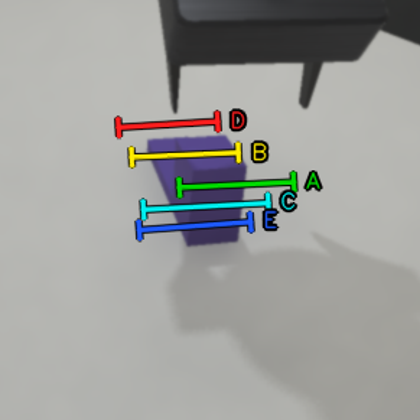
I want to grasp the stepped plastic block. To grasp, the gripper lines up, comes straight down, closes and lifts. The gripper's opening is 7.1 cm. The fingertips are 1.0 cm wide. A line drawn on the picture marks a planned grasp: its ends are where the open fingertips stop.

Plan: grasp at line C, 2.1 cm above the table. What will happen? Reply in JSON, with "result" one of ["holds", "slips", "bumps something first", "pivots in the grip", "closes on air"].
{"result": "holds"}
